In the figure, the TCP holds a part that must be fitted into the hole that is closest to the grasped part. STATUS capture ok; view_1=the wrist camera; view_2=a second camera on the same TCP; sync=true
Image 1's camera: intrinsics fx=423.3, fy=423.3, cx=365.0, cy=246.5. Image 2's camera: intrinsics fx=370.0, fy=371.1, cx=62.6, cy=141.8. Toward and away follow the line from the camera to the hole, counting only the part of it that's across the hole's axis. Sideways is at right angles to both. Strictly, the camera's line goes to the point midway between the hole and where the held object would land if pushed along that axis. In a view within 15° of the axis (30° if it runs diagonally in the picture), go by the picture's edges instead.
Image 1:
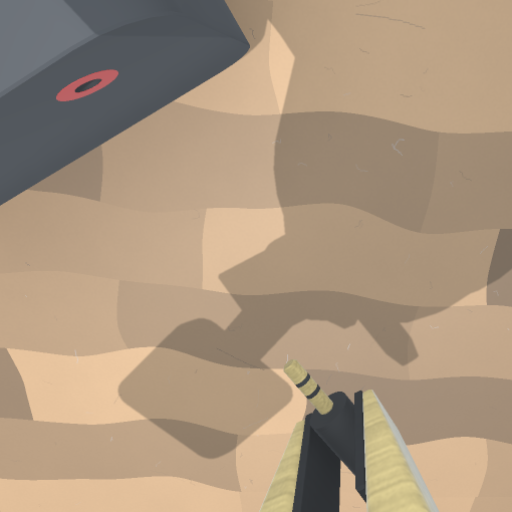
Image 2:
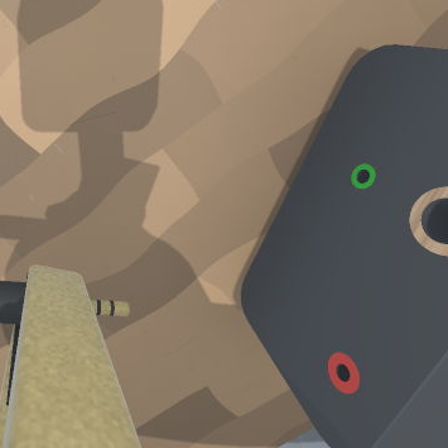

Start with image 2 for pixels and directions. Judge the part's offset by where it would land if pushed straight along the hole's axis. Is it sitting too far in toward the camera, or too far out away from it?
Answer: Too far out away from it

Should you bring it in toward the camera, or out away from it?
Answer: In toward the camera

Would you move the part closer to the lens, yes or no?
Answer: Yes

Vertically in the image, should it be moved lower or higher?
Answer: Lower

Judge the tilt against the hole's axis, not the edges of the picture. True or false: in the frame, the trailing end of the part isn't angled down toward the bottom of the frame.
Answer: False

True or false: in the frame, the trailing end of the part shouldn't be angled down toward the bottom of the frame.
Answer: True

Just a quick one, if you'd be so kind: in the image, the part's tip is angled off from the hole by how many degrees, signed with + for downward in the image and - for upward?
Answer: -7°
